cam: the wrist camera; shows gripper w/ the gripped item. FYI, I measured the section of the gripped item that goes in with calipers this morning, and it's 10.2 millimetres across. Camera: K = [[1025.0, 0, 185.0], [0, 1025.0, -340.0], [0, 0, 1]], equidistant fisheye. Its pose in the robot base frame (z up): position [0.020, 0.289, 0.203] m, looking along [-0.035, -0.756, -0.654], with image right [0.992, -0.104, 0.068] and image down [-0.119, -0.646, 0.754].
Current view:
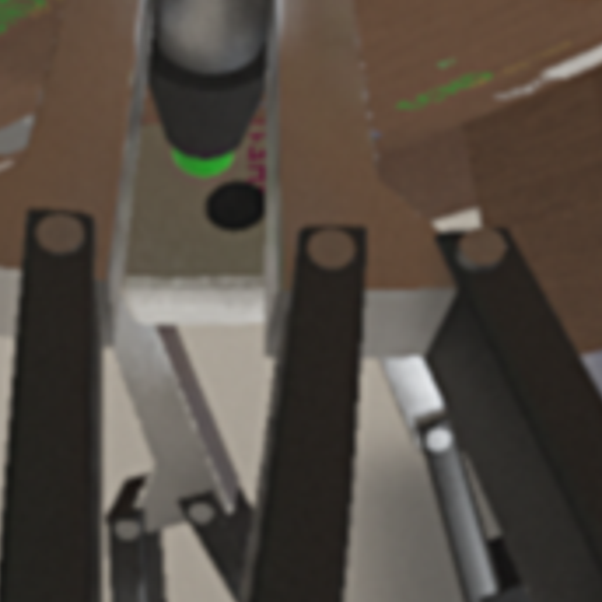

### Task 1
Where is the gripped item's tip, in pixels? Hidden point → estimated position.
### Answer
(203, 153)

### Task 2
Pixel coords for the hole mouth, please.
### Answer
(236, 205)

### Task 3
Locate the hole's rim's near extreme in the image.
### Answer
(241, 231)

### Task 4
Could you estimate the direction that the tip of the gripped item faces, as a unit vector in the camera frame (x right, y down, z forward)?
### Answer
[-0.02, 0.89, 0.46]

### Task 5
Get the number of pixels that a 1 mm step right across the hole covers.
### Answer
5.6

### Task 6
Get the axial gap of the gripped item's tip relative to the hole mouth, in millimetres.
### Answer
17.3

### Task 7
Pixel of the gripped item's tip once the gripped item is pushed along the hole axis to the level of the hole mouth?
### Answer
(213, 206)

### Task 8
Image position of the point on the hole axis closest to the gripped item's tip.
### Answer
(226, 152)

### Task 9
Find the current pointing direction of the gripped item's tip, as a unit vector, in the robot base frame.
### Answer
[-0.14, -0.92, 0.36]

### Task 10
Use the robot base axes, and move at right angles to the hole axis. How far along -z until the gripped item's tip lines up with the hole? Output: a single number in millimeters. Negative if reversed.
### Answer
-0.3

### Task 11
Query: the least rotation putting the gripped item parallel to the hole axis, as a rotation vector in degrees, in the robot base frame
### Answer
[-1, 3, 7]

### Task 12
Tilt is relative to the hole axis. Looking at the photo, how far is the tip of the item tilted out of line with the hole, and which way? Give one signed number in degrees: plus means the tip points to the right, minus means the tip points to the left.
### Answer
-8°

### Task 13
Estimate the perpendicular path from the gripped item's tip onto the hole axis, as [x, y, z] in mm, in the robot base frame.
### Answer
[4.0, 0.1, 0.3]

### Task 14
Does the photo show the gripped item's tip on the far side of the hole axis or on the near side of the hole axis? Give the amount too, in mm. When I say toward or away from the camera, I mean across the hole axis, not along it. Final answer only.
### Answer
0.8 mm to the far side

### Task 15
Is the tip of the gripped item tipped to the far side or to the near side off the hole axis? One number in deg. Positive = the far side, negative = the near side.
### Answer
2
